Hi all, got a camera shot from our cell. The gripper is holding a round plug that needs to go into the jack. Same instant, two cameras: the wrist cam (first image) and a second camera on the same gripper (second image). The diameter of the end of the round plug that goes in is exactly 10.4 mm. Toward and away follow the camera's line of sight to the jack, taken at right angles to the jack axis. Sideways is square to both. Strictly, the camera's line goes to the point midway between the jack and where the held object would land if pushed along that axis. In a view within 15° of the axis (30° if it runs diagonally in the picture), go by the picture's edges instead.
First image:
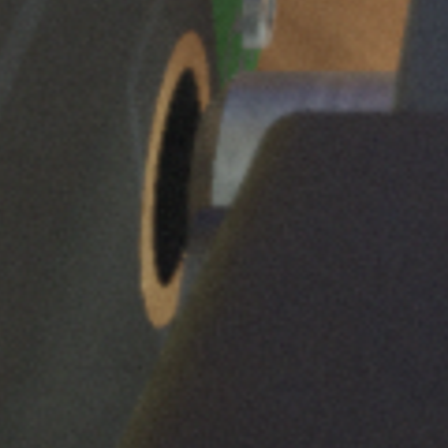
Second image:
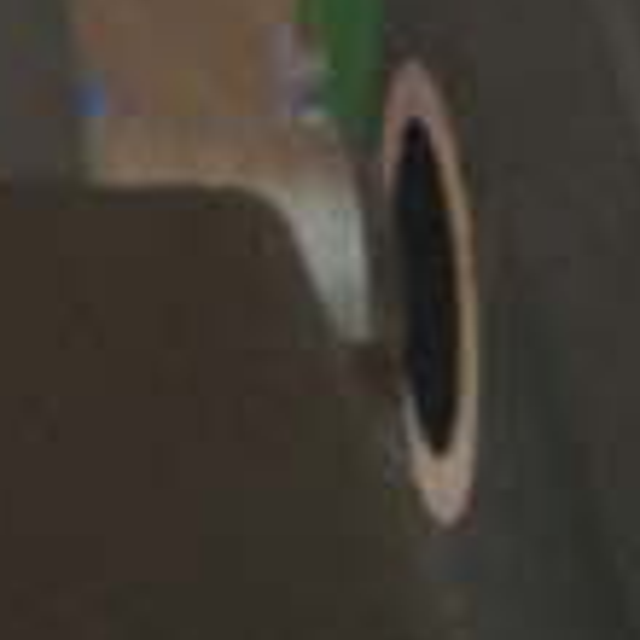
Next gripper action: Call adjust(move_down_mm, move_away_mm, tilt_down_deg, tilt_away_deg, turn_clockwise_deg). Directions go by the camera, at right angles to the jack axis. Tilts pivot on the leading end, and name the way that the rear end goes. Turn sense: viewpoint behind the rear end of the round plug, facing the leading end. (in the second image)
adjust(0.0, 0.0, 0, 0, 0)
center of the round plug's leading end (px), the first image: [204, 174]
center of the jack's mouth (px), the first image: [177, 174]
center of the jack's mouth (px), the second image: [426, 283]
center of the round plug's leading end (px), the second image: [383, 284]
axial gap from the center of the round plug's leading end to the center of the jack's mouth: 1.5 mm
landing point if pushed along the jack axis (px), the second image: [426, 285]
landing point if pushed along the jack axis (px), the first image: [176, 174]
